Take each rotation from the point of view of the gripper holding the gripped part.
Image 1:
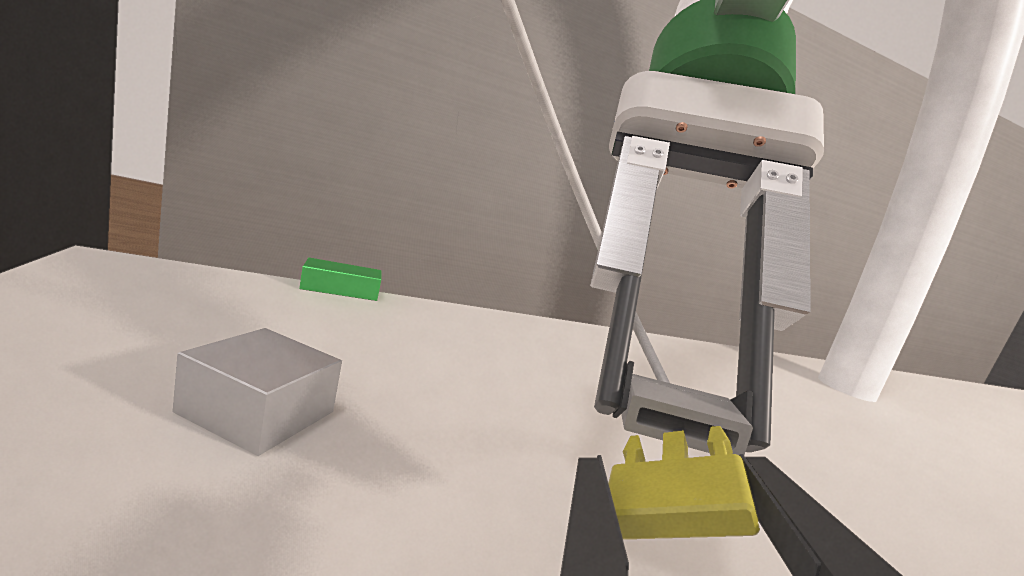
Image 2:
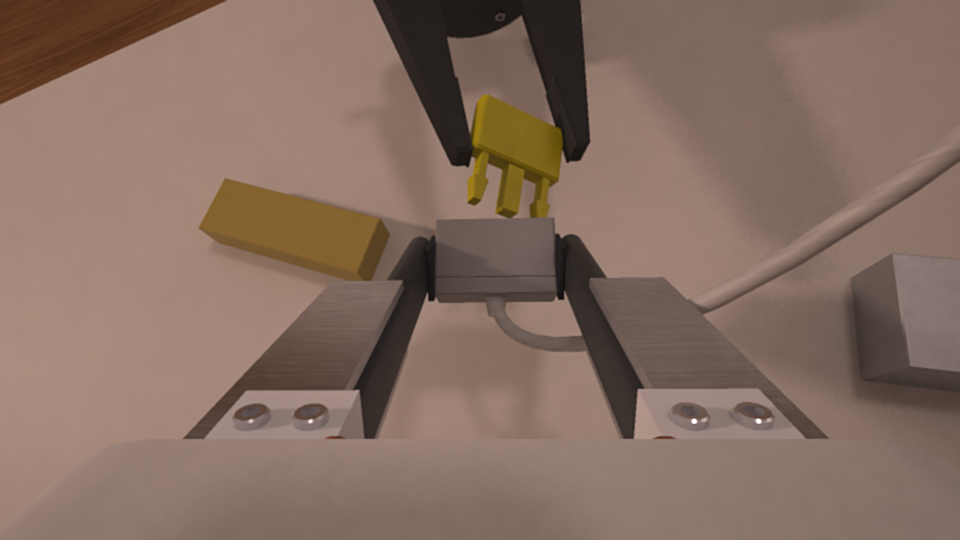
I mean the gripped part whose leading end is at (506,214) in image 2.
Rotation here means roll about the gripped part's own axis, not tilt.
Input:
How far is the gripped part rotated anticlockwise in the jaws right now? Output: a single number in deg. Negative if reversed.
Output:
16
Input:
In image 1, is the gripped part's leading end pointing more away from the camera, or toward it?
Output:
away
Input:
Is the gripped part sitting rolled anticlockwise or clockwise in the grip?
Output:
anticlockwise
